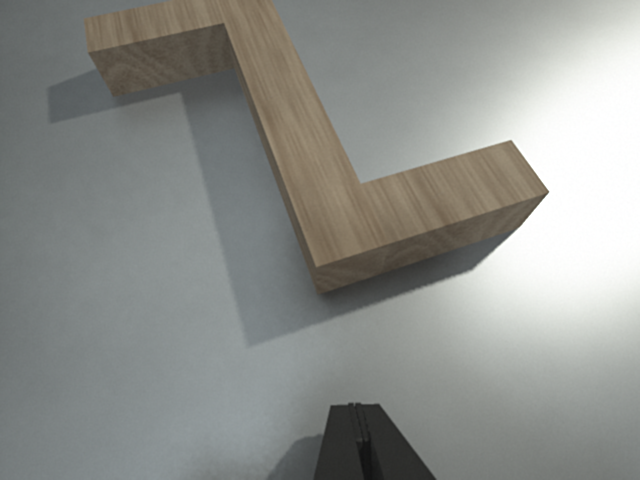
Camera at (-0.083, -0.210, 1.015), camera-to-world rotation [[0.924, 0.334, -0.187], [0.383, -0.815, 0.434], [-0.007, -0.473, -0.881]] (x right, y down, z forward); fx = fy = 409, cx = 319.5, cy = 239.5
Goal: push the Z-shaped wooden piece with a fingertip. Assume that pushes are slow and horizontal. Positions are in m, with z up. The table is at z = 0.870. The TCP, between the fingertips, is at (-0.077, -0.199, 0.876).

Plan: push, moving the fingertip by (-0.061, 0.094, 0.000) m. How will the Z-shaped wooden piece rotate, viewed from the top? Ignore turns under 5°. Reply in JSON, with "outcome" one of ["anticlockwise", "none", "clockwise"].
{"outcome": "none"}
